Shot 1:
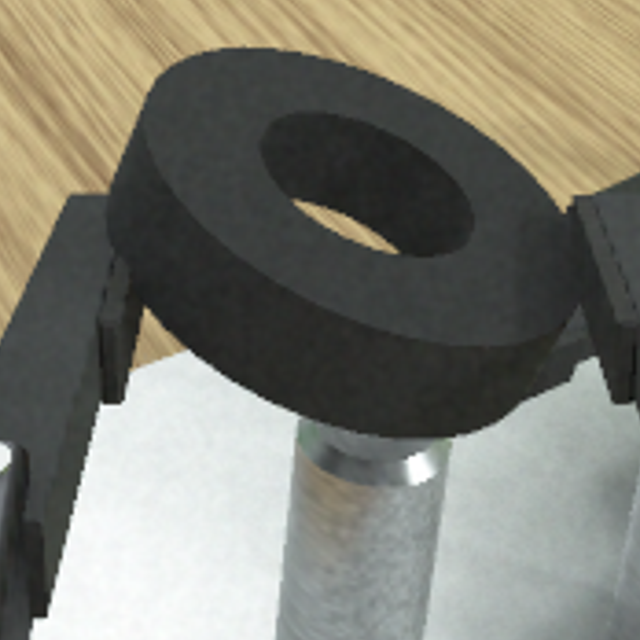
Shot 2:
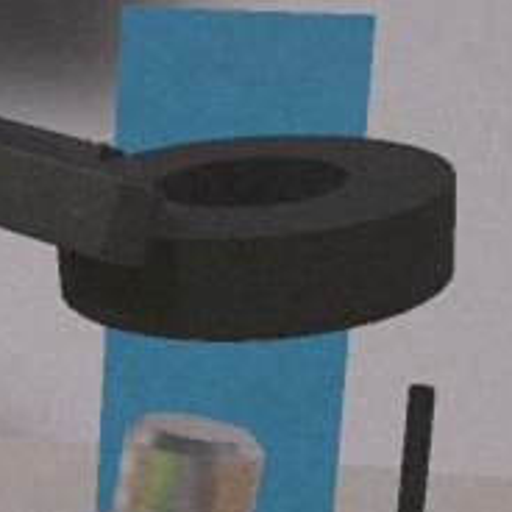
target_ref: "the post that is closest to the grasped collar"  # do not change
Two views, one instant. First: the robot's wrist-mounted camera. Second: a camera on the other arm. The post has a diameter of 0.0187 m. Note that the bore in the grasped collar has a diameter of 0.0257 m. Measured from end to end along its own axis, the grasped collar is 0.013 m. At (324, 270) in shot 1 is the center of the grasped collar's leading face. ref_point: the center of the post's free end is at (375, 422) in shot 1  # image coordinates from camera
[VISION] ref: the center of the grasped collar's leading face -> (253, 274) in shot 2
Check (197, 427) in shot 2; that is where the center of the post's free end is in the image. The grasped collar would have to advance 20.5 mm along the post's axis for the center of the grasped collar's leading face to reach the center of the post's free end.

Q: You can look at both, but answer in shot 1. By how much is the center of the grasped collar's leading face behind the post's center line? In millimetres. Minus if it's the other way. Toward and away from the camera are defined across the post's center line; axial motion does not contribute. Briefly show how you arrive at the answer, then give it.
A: Shot 1: leading end at (324, 270), post at (375, 422)
Shot 2: leading end at (253, 274), post at (197, 427)
Let g be the gap along the axis, d the offset away from shot 1's camera, and s the offset to the right in shot 1
s ≈ -7.9 mm
In shot 1 it looks 15.7 mm out along the axis: 0.81 g + 0.59 d + 0.02 s = 15.7
In shot 2 it looks 21.5 mm out along the axis: 0.98 g - 0.13 d - 0.16 s = 21.5
Solving: g = 20.5 mm, d = -1.2 mm
So: -1.2
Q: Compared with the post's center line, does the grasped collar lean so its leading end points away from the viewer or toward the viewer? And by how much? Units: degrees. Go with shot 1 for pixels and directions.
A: Away, 3 deg
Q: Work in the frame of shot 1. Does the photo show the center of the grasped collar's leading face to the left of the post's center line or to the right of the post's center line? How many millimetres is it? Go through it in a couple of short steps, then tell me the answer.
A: Leading end at (324, 270), post at (375, 422)
Gap along the axis ≈ 20.5 mm
Pushed straight on, it lands at (309, 420)
Its miss has a component of 66.5 px to the left
Scale that way ≈ 8.45 px/mm
Offset = 66.5 / 8.45 = 7.9 mm
So: Left, 7.9 mm
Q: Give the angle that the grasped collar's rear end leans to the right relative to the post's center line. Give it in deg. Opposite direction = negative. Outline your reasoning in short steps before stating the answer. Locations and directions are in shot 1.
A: Leading end at (324, 270)
10 mm back along its center line: (358, 201)
If it were straight, that would be at (333, 192)
The difference has a component of 26.2 px to the right
At about 9.0 px/mm, that's 26.2 / 9.0 = 2.9 mm
Its rear end leans asin(2.9 / 10) = 17° that way, so its leading end points to the left
So: 17
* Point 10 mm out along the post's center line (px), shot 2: (210, 354)
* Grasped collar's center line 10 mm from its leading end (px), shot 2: (250, 202)
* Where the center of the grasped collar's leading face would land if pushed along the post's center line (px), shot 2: (227, 421)
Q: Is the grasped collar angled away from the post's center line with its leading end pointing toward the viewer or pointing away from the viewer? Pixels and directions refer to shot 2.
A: Away
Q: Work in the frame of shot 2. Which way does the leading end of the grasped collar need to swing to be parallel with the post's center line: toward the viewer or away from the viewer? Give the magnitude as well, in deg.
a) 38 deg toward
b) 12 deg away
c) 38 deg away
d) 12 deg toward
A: d
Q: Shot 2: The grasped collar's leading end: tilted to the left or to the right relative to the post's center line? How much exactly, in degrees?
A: Right, 12 deg
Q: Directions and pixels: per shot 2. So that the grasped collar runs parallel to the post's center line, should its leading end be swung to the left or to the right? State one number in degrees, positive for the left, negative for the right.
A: 12
